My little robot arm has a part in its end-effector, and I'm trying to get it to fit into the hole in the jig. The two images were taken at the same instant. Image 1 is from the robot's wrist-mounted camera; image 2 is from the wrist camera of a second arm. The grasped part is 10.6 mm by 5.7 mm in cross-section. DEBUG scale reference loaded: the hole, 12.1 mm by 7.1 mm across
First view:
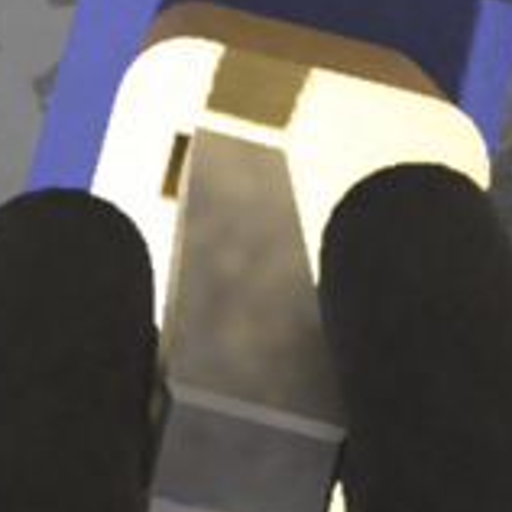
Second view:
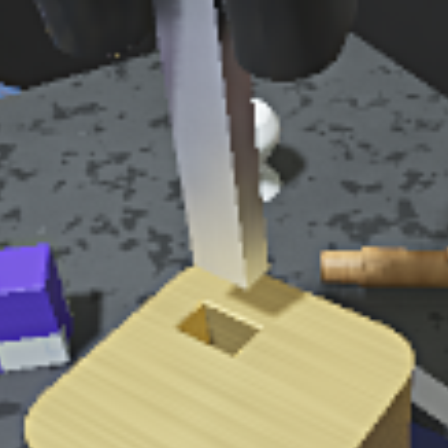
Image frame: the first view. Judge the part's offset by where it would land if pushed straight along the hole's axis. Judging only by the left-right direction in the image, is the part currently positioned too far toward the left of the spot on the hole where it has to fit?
No
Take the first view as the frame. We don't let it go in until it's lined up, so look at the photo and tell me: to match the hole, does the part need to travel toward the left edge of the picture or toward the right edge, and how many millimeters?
Toward the left edge, 1.7 mm
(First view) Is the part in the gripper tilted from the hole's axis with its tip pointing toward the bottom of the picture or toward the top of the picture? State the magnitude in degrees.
0.0°
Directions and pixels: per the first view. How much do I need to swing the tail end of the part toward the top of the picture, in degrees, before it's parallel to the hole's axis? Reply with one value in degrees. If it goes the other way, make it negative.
0.0
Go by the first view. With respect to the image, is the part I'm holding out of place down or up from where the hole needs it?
up
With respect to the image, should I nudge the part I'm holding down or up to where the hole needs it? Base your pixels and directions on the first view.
down
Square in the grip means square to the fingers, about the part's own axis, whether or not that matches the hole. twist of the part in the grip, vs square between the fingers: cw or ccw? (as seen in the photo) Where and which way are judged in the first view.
cw
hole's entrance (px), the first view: (217, 176)
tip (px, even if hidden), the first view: (233, 161)
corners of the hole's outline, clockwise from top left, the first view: (176, 132), (273, 157), (258, 219), (160, 195)
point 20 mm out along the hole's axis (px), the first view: (216, 234)
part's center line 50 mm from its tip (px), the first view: (241, 376)
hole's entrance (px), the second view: (217, 326)
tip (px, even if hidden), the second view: (231, 269)
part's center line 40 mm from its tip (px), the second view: (202, 41)
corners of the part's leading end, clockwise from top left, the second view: (199, 267), (217, 251), (264, 272), (246, 288)
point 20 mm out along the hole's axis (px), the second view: (203, 233)
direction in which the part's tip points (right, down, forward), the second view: [0.02, 0.76, 0.65]
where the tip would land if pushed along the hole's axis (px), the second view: (237, 312)
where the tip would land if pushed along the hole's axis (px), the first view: (232, 139)
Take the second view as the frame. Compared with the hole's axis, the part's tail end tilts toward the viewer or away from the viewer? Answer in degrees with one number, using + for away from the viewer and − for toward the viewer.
0.0
